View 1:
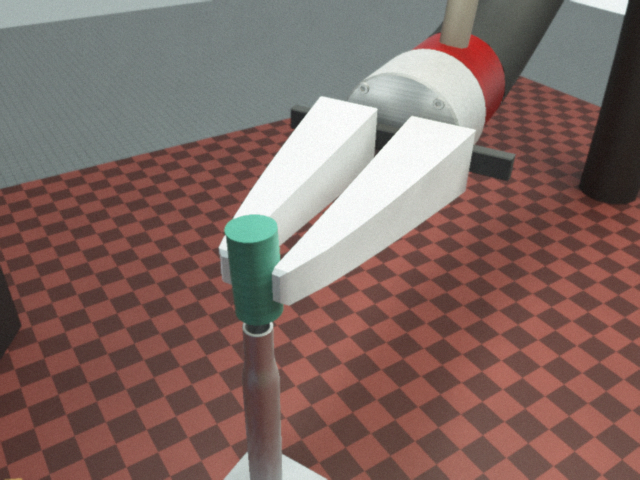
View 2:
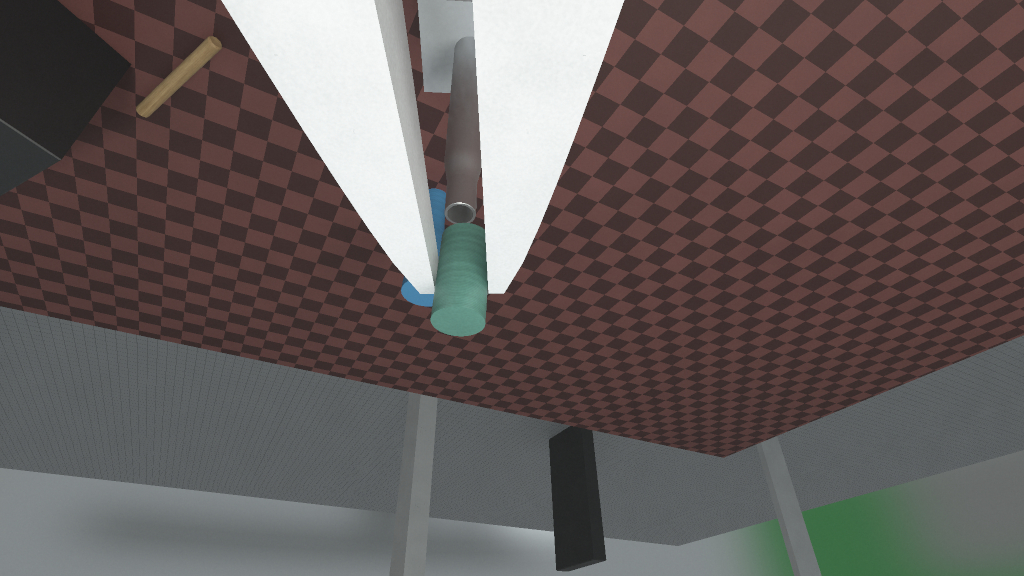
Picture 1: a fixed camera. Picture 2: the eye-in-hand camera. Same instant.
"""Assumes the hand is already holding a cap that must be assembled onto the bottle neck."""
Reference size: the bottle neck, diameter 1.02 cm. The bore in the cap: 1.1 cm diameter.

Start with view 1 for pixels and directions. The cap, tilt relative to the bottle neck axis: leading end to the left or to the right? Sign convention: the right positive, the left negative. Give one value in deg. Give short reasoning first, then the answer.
Leading end at [259, 309]
30 mm back along its center line: [251, 231]
If it were straight, that would be at [255, 231]
The difference has a component of 3.8 px to the left
At about 3.45 px/mm, that's 3.8 / 3.45 = 1.1 mm
Its rear end leans asin(1.1 / 30) = 2° that way, so its leading end points to the right
Answer: 2

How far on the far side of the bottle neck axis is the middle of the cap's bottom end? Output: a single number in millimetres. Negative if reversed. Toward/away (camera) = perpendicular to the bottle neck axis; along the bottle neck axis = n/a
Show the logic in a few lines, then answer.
View 1: leading end at [259, 309], bottle neck at [257, 325]
View 2: leading end at [466, 238], bottle neck at [460, 214]
Let g be the gap along the axis, d the offset away from view 1's camera, and s the offset to the right in view 1
s ≈ 0.9 mm
In view 1 it looks 5.0 mm out along the axis: 0.74 g + 0.68 d = 5.0
In view 2 it looks 7.5 mm out along the axis: 0.72 g - 0.52 d - 0.46 s = 7.5
Solving: g = 9.1 mm, d = -2.6 mm
Answer: -2.6

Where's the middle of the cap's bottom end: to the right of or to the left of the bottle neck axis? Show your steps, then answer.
Leading end at [259, 309], bottle neck at [257, 325]
Gap along the axis ≈ 9.1 mm
Pushed straight on, it lands at [260, 331]
Its miss has a component of 2.7 px to the right
Scale that way ≈ 3.05 px/mm
Offset = 2.7 / 3.05 = 0.9 mm
Answer: Right

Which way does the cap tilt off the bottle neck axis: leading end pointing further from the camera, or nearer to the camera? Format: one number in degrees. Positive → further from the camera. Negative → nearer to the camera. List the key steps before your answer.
Leading end at [259, 309]
30 mm back along its center line: [251, 231]
If it were straight, that would be at [255, 231]
The difference has a component of 1.1 px further from the camera
At about 1.91 px/mm, that's 1.1 / 1.91 = 0.6 mm
Its rear end leans asin(0.6 / 30) = 1° that way, so its leading end points nearer to the camera
Answer: -1
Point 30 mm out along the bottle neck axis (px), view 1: [253, 252]
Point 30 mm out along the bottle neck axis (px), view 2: [455, 288]
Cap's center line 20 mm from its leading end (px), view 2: [461, 290]
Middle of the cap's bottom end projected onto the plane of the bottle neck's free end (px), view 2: [467, 217]
